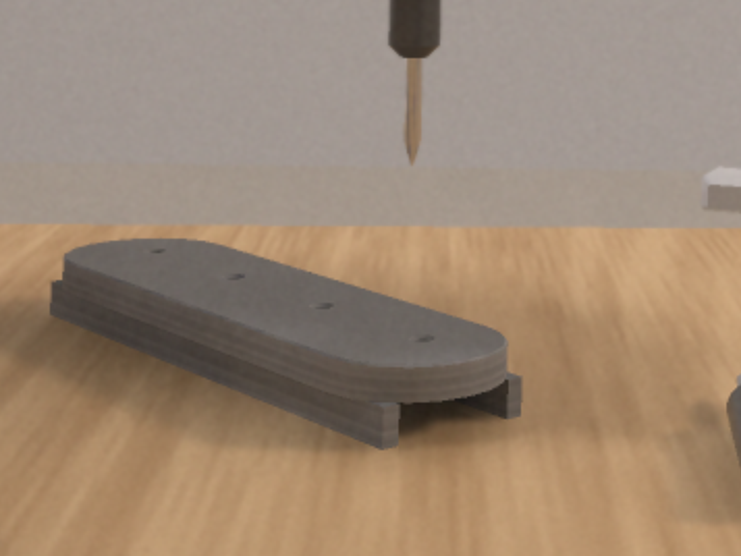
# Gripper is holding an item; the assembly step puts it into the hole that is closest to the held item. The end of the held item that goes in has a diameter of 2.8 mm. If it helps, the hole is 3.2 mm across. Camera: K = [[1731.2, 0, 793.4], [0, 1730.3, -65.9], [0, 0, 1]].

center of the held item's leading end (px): (412, 165)
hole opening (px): (422, 338)
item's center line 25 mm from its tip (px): (415, 16)
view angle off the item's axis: 82°
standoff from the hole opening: 29.3 mm
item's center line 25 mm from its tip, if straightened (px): (418, 16)
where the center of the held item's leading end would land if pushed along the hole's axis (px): (404, 339)

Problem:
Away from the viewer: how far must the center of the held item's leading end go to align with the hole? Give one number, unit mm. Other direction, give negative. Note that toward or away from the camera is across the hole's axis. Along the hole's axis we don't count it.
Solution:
0.9

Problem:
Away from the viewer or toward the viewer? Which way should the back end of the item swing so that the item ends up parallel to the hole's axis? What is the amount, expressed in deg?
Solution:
toward, 1°

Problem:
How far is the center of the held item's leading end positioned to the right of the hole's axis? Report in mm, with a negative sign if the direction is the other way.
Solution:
-2.8

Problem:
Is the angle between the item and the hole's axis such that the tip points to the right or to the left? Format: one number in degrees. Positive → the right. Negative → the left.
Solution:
1
